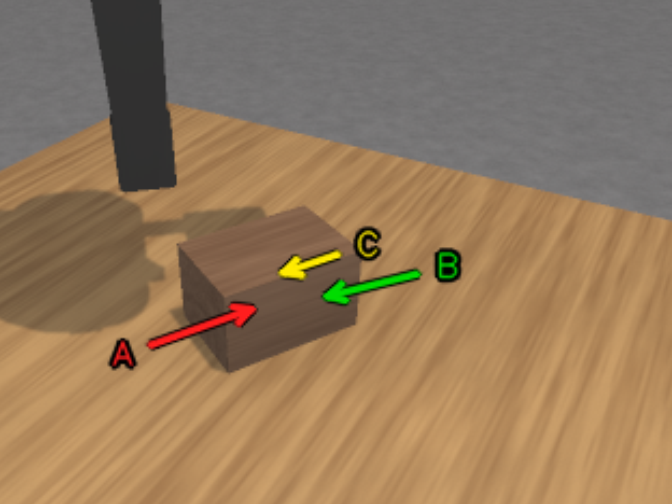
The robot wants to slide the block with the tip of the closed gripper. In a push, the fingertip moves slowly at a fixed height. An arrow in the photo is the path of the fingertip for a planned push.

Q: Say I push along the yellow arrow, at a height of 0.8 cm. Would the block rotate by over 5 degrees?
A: Yes
